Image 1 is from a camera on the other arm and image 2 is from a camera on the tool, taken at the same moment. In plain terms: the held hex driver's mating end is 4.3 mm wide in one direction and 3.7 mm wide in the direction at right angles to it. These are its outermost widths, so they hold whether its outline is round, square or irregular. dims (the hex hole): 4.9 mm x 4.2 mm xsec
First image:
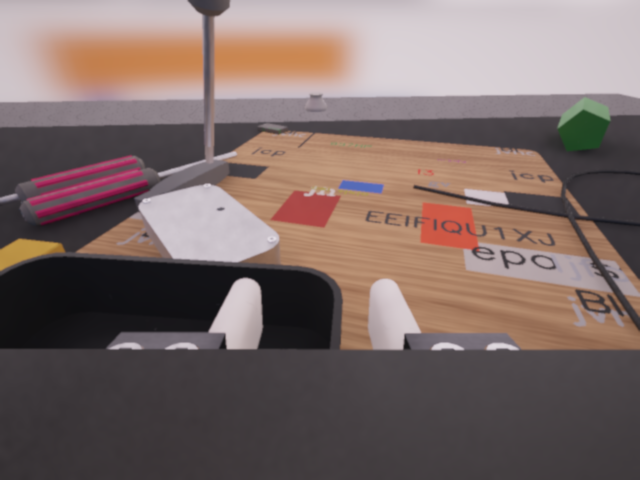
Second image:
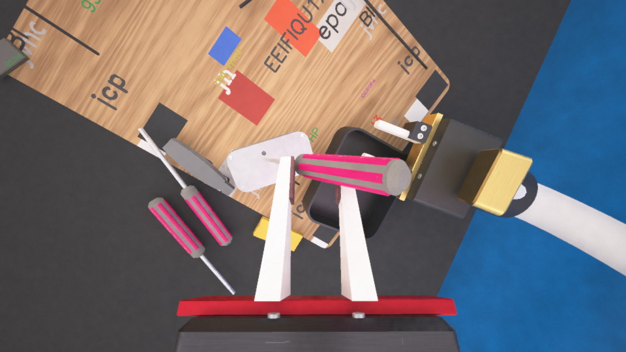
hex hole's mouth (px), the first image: (220, 209)
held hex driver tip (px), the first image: (209, 161)
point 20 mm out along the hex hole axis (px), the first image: (214, 173)
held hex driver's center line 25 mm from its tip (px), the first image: (209, 115)
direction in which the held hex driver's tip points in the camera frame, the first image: [-0.23, 0.63, 0.74]
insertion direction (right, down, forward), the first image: [0.00, 0.85, 0.53]
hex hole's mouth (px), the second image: (263, 153)
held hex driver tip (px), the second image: (263, 159)
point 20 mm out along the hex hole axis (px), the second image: (264, 156)
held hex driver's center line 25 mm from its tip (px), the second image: (275, 160)
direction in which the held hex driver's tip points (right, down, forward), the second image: [-0.57, -0.11, 0.81]
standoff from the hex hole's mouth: 26.0 mm
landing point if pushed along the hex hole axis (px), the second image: (262, 154)
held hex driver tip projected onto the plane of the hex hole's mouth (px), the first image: (217, 208)
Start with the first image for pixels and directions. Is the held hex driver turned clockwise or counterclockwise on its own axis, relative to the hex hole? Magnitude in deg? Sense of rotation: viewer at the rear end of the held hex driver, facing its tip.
Unclear from this view: somewhere between 12° clockwise and 40° counterclockwise. A closer look or another angle would help.
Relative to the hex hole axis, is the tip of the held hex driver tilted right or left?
left
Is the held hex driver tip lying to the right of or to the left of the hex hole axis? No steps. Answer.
left
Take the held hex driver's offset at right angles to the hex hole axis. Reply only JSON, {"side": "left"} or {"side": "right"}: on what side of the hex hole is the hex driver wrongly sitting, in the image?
{"side": "left"}
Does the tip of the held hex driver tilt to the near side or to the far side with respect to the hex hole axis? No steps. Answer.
far side
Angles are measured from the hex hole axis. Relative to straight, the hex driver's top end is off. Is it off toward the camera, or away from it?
toward
